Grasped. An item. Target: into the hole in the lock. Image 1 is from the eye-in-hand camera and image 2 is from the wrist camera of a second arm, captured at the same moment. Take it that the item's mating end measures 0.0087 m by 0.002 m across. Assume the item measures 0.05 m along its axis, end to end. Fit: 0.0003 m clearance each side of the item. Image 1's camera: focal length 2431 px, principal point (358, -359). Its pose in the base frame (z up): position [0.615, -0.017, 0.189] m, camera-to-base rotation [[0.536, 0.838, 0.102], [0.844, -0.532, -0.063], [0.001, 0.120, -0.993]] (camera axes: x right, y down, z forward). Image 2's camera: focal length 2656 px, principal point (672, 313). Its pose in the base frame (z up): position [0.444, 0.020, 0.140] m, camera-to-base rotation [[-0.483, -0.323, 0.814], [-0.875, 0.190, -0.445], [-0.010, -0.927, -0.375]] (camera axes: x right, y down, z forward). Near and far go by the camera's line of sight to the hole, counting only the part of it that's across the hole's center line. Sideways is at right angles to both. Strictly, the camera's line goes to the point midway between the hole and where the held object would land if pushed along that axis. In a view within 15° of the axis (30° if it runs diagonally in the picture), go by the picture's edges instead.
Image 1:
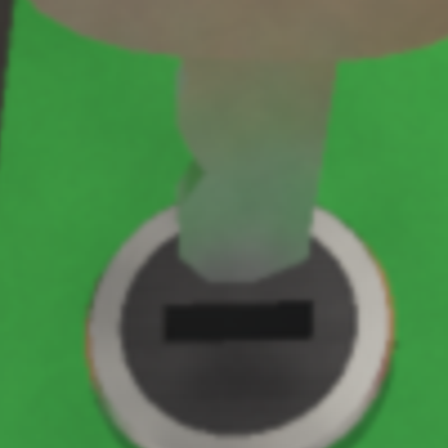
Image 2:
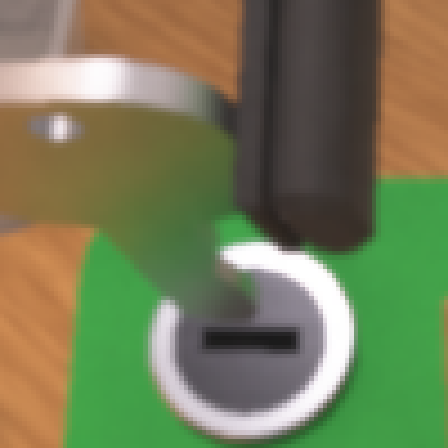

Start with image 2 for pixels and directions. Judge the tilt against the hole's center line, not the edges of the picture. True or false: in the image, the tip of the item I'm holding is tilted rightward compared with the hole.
True

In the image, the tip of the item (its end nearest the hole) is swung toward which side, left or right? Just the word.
right

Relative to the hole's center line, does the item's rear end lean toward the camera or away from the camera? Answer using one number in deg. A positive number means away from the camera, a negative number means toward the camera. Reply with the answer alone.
+4

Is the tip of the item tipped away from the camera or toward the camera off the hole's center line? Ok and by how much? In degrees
Toward, 4 deg
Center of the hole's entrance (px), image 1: (239, 322)
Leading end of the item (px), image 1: (230, 265)
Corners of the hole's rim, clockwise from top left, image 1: (164, 304), (314, 300), (314, 339), (163, 343)
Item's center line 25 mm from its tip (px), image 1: (254, 35)
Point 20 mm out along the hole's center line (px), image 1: (218, 154)
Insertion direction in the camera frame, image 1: [0.02, 0.67, 0.74]
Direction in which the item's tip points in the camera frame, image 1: [-0.09, 0.66, 0.74]
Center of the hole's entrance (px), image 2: (250, 339)
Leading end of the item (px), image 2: (236, 311)
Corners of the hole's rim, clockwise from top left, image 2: (201, 326), (301, 326), (299, 353), (199, 352)
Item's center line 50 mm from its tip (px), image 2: (33, 82)
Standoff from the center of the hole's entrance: 7 mm
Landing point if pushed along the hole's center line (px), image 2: (252, 338)
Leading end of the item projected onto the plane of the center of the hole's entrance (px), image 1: (237, 324)

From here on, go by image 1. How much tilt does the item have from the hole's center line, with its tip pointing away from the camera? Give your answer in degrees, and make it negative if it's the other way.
+1
